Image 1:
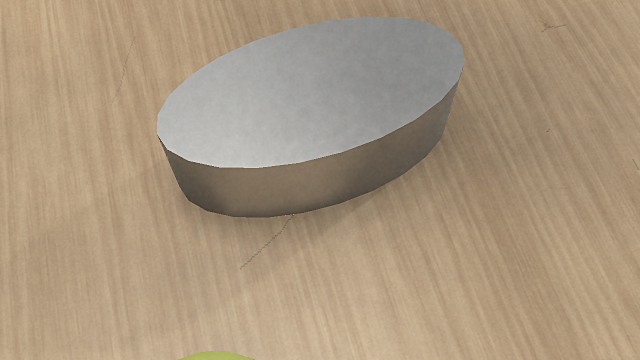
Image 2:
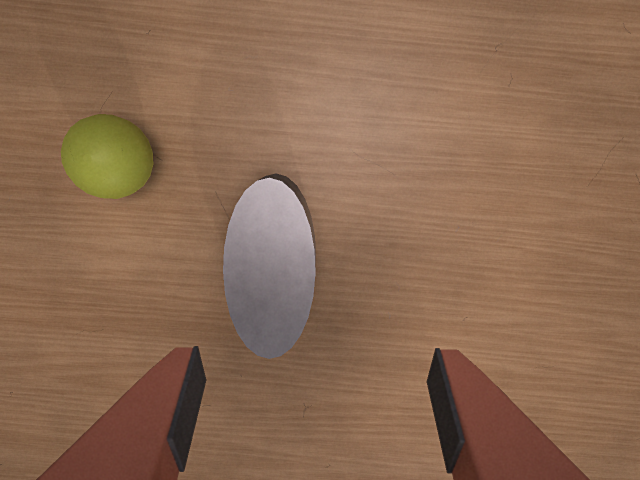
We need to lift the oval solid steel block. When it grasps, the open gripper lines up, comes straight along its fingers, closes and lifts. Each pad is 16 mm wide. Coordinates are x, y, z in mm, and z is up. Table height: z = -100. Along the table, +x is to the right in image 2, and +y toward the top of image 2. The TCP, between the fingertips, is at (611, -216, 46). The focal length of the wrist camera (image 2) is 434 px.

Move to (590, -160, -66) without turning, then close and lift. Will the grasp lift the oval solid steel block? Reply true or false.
false

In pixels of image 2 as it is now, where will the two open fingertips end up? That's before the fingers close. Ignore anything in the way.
(212, 157) and (340, 158)

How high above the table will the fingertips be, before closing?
34 mm
